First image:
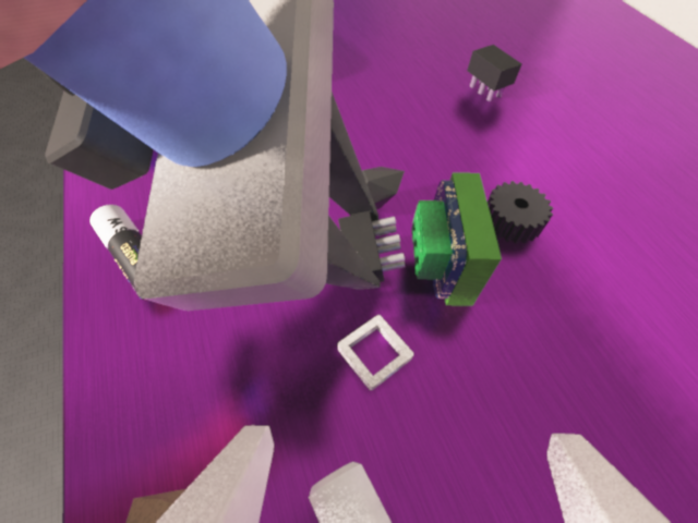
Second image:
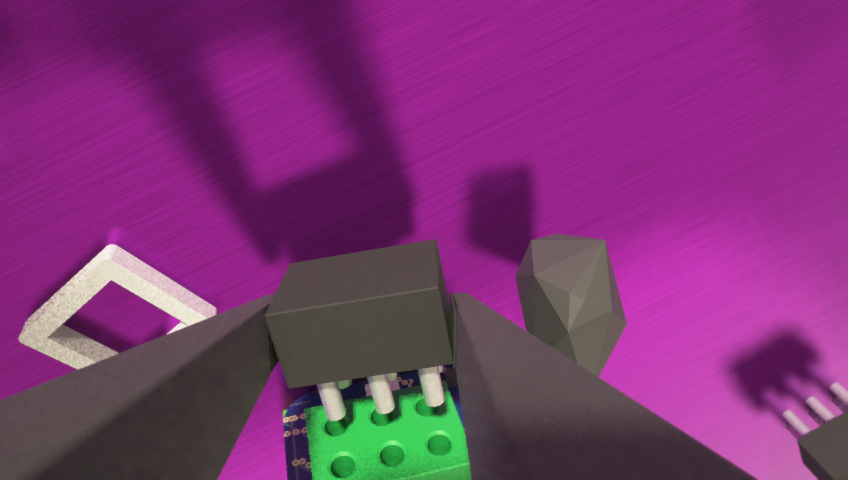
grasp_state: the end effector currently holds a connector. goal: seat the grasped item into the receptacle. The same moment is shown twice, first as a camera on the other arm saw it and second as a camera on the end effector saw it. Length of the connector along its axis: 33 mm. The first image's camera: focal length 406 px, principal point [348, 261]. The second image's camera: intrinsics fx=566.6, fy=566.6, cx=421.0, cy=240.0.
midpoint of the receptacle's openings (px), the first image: [417, 239]
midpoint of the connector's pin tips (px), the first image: [399, 242]
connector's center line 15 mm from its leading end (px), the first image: [375, 247]
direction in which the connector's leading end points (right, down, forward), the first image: [0.97, -0.21, -0.08]
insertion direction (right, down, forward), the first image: [1.00, 0.02, 0.03]
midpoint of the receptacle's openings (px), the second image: [386, 433]
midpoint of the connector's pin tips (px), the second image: [387, 391]
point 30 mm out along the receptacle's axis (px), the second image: [382, 347]
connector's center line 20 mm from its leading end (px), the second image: [369, 323]
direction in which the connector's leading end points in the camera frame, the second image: [0.18, 0.90, 0.39]
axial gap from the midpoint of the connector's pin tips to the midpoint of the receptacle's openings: 10.0 mm
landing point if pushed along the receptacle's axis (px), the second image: [388, 417]
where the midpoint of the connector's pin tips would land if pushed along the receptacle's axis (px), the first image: [416, 242]
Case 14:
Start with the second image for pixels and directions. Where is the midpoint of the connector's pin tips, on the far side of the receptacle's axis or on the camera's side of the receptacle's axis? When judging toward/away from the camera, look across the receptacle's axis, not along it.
far side
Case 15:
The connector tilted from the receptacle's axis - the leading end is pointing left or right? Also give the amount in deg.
9.9° right
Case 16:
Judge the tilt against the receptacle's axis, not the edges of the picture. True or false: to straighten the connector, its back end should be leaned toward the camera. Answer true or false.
true
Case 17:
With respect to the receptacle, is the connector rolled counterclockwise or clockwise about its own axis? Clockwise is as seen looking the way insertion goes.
clockwise
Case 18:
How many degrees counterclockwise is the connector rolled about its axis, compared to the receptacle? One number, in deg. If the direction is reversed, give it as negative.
-14.3
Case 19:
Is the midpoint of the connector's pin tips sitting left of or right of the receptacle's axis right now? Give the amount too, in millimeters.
0.5 mm right
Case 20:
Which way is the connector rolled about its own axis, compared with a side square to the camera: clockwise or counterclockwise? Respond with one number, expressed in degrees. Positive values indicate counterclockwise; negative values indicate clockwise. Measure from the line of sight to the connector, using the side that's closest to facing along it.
-12.7
